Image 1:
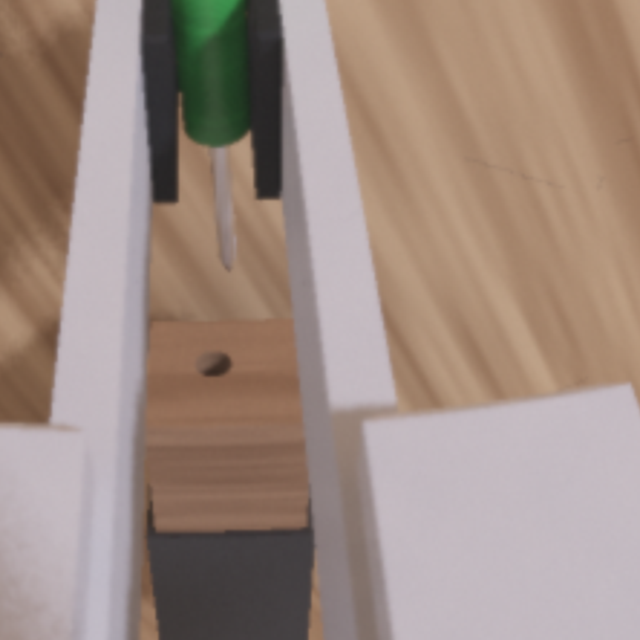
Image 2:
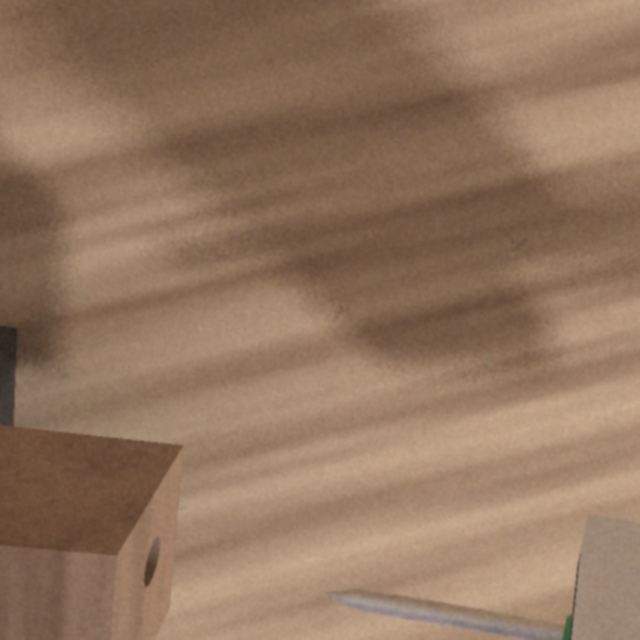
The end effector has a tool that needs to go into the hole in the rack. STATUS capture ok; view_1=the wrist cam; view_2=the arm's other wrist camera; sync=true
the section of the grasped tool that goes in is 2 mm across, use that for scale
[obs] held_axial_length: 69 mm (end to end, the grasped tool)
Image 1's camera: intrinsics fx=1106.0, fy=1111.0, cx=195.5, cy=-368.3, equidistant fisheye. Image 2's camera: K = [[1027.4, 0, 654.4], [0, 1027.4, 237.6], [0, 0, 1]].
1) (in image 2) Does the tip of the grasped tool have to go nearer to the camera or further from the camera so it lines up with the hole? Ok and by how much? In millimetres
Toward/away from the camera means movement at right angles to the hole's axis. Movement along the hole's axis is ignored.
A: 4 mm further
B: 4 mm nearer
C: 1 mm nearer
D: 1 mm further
C
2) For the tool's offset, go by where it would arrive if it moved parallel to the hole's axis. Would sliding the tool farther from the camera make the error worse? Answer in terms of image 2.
Yes
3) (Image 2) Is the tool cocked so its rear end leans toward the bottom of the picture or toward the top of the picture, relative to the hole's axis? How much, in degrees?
5 degrees down
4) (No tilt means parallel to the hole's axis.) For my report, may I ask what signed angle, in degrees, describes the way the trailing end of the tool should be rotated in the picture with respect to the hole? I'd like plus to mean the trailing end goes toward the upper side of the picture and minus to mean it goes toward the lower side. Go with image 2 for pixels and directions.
+5°
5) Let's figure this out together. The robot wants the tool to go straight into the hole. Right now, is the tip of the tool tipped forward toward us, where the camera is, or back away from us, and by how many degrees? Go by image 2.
Back away from us, 9 degrees.
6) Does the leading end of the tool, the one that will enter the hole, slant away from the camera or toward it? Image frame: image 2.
away
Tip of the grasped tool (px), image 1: [228, 271]
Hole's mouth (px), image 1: [213, 363]
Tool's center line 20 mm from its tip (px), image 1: [219, 148]
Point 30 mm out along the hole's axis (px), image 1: [206, 166]
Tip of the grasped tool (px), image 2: [325, 593]
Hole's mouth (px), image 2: [152, 561]
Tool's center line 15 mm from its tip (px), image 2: [488, 621]
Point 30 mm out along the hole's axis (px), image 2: [495, 592]
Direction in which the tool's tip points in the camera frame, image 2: [-0.98, -0.18, -0.01]
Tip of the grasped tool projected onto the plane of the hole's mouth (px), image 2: [151, 578]
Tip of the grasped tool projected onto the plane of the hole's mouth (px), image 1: [230, 361]
